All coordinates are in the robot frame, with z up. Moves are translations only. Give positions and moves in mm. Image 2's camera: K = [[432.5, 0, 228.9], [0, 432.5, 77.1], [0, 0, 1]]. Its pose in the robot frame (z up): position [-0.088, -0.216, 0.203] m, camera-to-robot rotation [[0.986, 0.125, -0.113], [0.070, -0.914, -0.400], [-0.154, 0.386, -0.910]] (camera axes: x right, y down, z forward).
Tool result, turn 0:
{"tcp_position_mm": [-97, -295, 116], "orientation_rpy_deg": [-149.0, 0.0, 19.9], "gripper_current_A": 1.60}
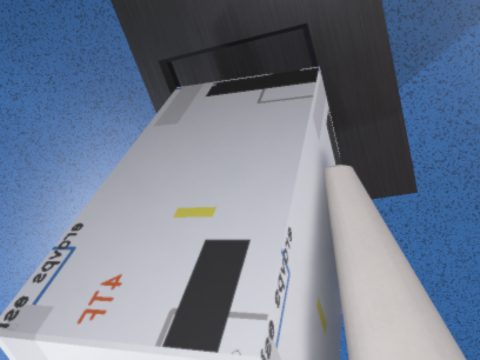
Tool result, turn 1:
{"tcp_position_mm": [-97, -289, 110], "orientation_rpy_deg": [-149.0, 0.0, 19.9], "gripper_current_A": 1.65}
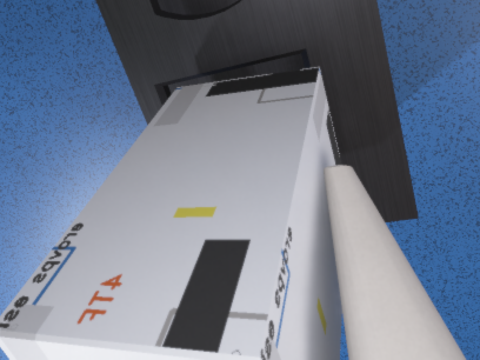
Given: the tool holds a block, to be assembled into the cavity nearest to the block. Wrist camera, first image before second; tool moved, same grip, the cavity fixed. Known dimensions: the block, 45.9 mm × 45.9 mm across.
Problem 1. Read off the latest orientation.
[-149.0, 0.0, 19.9]
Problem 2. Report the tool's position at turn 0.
[-97, -295, 116]
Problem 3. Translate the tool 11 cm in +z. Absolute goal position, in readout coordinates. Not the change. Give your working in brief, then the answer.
Now at [-97, -289, 110]
Move by [0, 0, 110]
x: -97 + 0 = -97
y: -289 + 0 = -289
z: 110 + 110 = 220
Answer: [-97, -289, 220]
